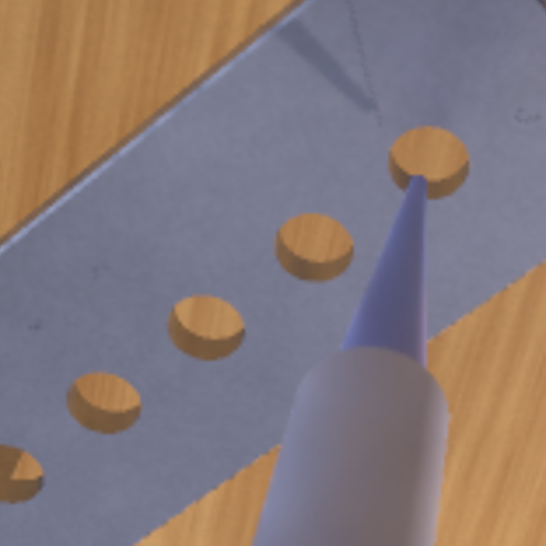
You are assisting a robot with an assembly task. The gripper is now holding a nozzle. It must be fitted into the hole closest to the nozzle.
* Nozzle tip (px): (419, 181)
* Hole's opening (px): (428, 163)
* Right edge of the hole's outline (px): (469, 167)
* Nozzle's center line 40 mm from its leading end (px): (365, 441)
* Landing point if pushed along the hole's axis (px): (421, 157)
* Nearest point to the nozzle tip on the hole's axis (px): (426, 187)
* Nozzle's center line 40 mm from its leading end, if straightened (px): (383, 498)

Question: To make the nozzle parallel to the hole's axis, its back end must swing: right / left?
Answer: Right

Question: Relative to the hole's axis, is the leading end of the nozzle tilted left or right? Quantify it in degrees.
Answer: Right, 2 degrees

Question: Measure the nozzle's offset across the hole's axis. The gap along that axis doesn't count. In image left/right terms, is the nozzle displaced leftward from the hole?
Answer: Yes

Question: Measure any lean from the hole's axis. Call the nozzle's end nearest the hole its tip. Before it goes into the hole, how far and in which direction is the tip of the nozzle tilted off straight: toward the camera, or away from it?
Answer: 6° away from the camera

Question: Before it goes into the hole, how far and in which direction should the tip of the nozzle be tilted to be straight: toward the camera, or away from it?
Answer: 6° toward the camera
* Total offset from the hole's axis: 0.8 mm
